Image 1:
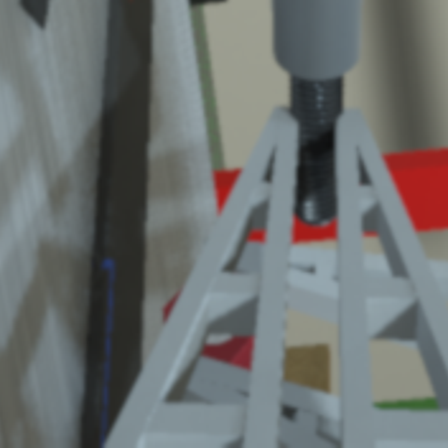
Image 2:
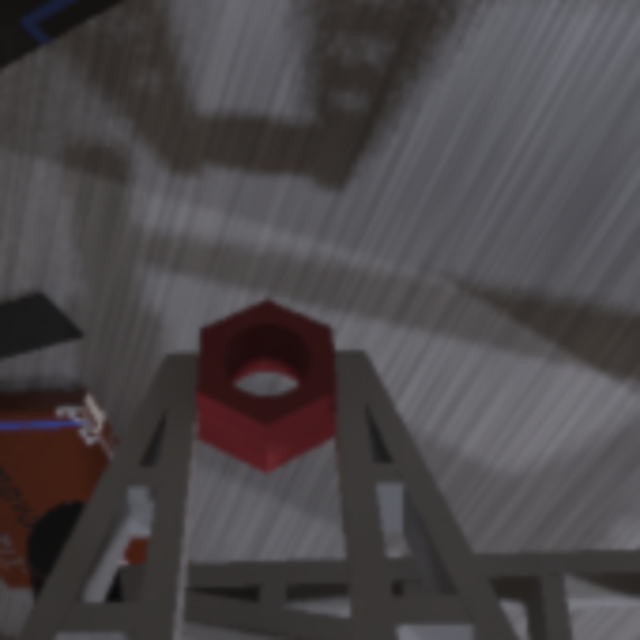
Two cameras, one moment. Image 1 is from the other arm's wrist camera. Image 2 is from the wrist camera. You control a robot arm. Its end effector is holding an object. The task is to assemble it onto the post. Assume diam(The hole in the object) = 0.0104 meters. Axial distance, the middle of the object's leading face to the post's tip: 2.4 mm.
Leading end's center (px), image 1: (214, 313)
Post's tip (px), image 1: (316, 206)
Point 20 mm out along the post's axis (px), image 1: (316, 278)
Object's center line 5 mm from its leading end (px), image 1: (215, 333)
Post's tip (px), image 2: (70, 539)
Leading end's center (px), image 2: (266, 407)
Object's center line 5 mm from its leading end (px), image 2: (266, 378)
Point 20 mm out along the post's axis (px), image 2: (53, 417)
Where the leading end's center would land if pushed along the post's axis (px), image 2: (266, 420)
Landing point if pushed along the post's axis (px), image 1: (213, 303)

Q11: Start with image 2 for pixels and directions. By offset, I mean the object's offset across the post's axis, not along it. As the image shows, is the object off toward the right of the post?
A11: Yes

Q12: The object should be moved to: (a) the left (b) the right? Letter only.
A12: a

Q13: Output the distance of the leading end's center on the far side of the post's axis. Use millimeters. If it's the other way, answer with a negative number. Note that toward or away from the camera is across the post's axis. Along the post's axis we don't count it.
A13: +12

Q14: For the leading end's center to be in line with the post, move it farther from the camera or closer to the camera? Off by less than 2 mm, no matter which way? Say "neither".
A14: Closer

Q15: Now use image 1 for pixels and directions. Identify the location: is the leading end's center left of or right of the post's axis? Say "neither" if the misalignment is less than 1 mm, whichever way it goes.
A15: Left
